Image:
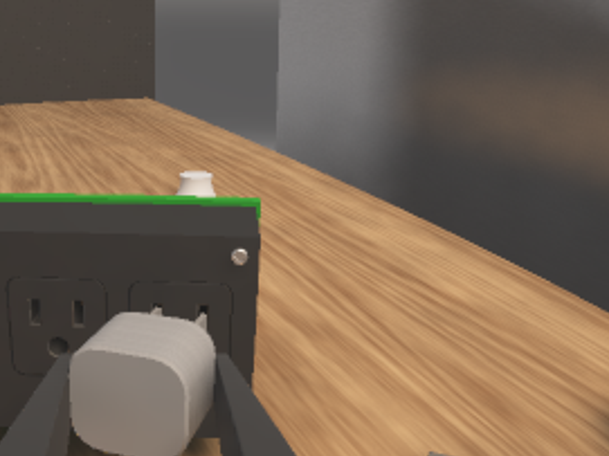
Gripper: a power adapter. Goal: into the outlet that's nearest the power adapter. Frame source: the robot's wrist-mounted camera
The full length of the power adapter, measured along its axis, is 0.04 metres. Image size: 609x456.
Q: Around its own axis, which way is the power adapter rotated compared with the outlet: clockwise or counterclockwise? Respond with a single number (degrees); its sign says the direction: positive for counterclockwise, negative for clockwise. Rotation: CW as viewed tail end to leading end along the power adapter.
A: 0

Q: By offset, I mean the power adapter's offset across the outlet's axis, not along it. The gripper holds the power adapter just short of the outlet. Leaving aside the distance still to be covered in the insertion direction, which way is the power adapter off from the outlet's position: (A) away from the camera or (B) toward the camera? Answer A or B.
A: B

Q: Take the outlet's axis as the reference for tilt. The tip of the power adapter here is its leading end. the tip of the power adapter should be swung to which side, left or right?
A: left

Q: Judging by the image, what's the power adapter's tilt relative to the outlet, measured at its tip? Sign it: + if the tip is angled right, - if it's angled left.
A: 15°
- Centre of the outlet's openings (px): (179, 333)
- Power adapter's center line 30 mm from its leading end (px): (141, 387)
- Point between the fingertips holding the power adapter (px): (143, 371)
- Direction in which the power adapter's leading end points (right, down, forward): [0.36, -0.32, 0.88]
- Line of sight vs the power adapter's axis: 30°
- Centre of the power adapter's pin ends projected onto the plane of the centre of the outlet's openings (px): (183, 323)
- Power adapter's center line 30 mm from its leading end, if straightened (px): (174, 391)
